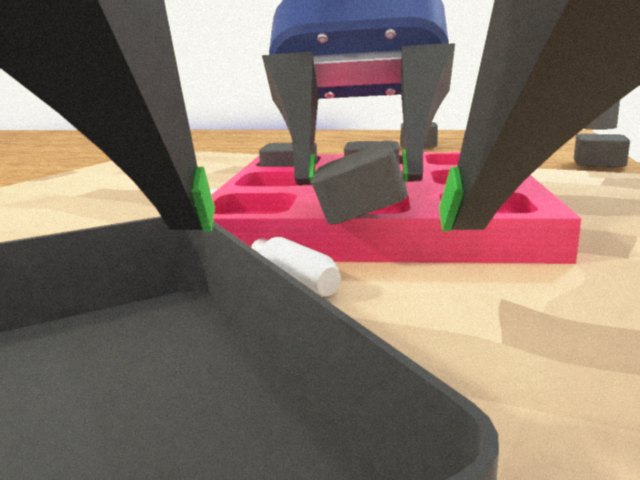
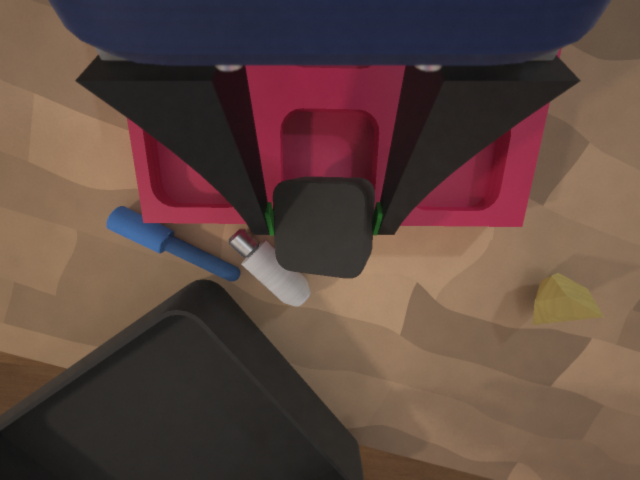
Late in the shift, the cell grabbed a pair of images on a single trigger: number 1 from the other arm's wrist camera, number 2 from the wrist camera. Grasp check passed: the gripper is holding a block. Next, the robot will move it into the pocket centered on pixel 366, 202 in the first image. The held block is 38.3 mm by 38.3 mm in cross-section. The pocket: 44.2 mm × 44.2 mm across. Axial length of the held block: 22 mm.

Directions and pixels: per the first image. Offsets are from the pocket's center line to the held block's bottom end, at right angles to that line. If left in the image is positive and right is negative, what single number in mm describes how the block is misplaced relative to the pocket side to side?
-0.8 mm

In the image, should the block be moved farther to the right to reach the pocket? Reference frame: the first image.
No

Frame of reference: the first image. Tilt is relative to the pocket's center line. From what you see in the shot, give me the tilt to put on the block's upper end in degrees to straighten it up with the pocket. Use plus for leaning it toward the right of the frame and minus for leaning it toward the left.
19.6°

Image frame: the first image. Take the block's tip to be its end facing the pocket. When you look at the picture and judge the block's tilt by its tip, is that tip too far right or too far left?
The tip is too far right.

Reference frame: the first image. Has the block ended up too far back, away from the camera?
No

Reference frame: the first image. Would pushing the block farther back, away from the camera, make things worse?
No
